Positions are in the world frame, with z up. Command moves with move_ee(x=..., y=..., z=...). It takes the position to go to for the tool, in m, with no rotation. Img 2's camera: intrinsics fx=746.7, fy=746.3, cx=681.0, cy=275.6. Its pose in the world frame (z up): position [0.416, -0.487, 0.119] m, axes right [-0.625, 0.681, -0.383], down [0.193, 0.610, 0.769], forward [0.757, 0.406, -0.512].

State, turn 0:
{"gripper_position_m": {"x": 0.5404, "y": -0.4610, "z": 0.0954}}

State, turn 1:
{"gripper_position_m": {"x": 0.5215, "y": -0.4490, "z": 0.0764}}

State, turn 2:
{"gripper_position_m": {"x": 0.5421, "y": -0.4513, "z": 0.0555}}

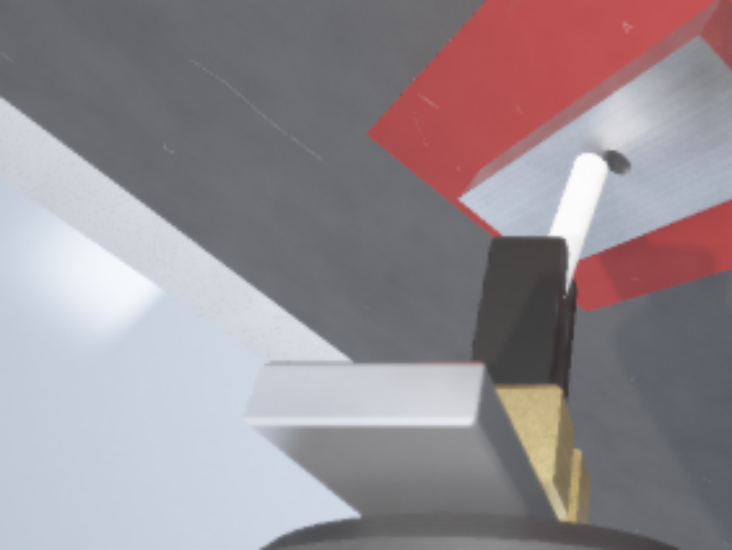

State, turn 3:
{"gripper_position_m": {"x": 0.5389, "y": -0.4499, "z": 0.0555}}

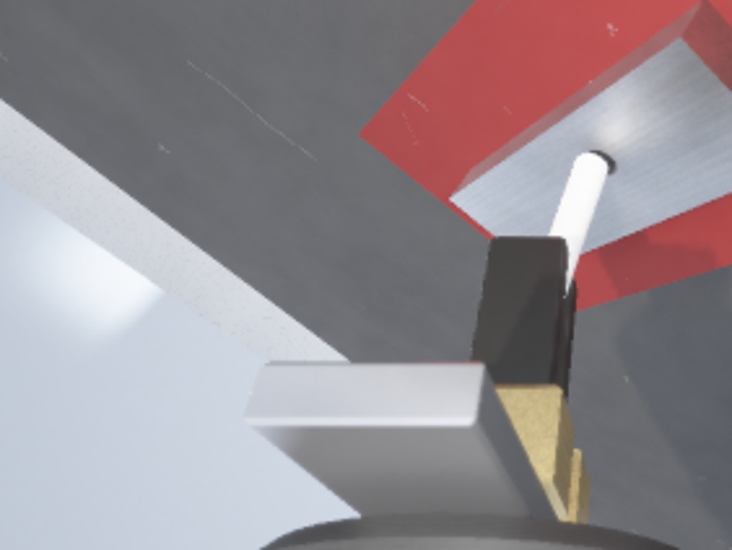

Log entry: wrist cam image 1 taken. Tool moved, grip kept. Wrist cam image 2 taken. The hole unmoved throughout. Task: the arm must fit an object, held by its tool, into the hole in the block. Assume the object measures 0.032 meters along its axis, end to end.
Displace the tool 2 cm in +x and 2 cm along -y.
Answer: move_ee(x=0.5589, y=-0.4699, z=0.0555)
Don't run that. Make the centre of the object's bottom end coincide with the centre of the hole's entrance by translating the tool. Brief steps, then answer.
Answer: Now at {"x": 0.5389, "y": -0.4499, "z": 0.0555}
Move by {"x": -0.0004, "y": 0.0017, "z": -0.0006}
x: 0.5389 - 0.0004 = 0.5385
y: -0.4499 + 0.0017 = -0.4482
z: 0.0555 - 0.0006 = 0.0549
Answer: move_ee(x=0.5385, y=-0.4482, z=0.0549)
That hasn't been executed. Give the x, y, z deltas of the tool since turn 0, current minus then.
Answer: {"x": -0.0015, "y": 0.0111, "z": -0.0399}
